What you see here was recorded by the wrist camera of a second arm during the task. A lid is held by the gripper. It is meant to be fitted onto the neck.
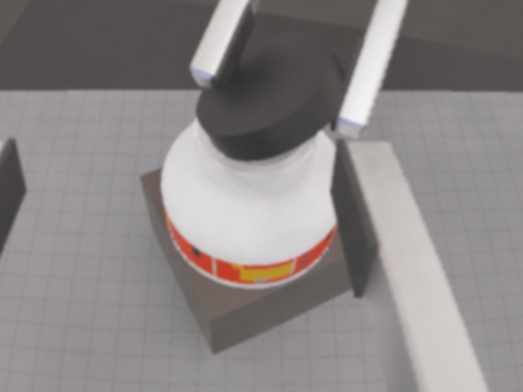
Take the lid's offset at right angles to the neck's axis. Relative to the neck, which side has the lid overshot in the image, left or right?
Right
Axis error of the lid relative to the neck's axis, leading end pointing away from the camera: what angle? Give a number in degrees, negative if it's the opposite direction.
-11
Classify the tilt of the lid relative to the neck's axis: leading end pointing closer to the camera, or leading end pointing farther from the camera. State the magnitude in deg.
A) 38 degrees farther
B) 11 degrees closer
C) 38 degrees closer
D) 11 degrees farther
B
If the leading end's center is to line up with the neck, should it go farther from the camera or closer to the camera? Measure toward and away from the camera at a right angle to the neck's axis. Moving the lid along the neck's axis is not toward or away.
Farther
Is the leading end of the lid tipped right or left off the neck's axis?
Right
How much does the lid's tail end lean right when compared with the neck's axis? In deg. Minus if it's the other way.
-29
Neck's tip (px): (256, 123)
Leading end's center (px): (278, 106)
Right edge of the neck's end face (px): (316, 127)
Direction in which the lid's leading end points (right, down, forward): [0.49, 0.71, 0.51]
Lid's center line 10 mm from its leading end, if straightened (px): (279, 87)
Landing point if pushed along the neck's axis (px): (274, 144)
